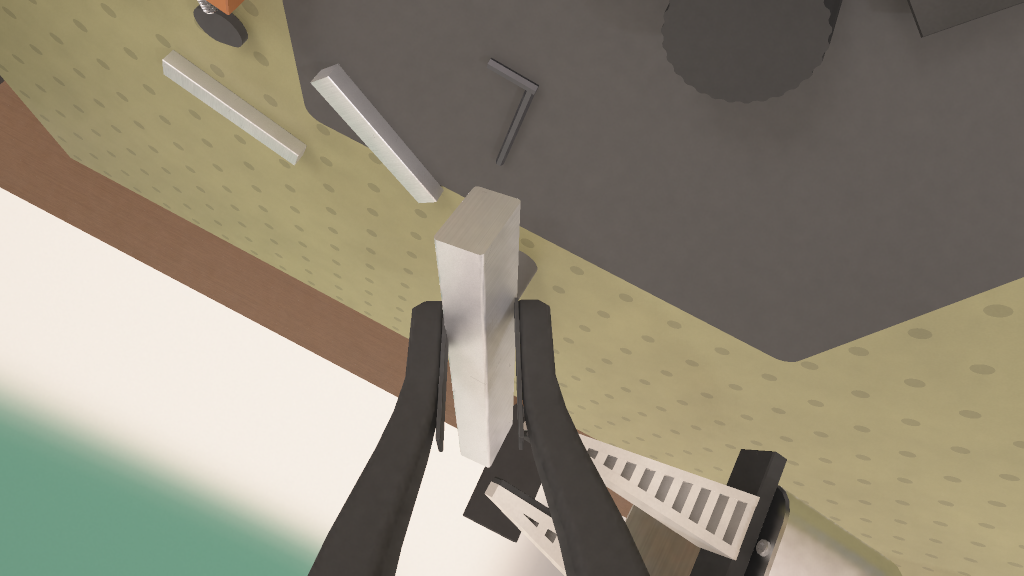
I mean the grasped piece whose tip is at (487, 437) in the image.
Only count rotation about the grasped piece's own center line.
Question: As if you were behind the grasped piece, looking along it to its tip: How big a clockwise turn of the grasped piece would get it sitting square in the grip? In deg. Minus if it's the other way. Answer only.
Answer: -27
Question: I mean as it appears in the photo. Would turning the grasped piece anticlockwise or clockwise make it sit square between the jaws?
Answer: Anticlockwise
